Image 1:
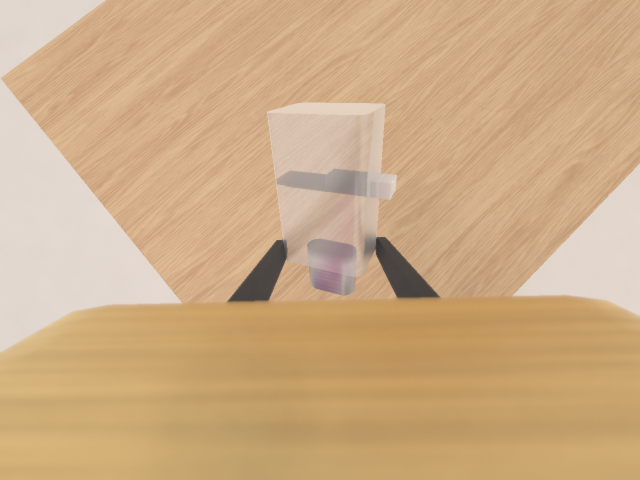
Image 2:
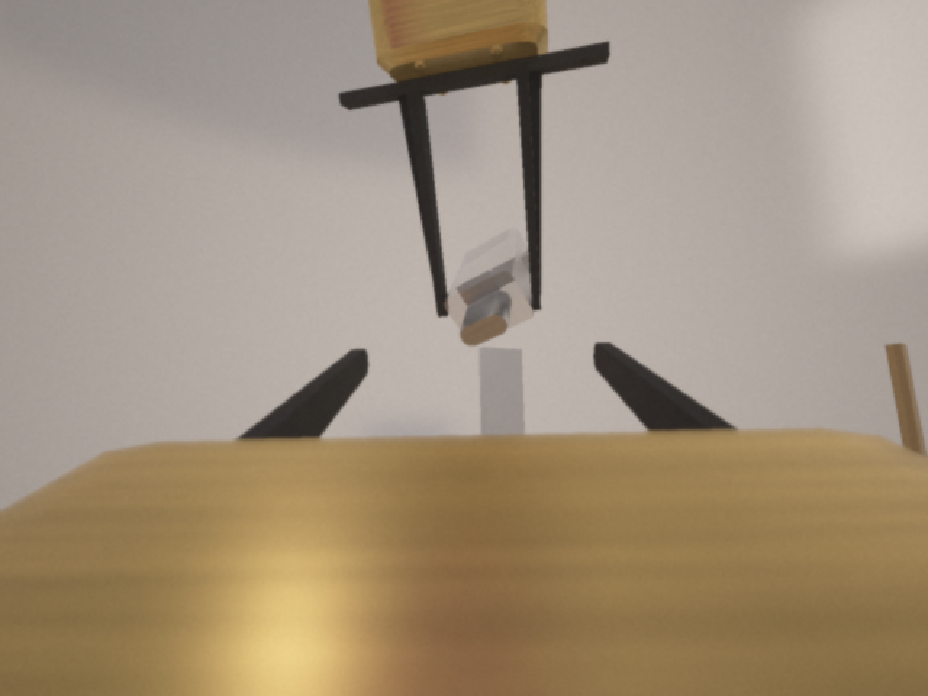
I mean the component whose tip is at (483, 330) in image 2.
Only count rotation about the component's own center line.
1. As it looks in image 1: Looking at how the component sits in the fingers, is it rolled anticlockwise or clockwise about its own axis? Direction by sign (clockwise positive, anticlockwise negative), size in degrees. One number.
23
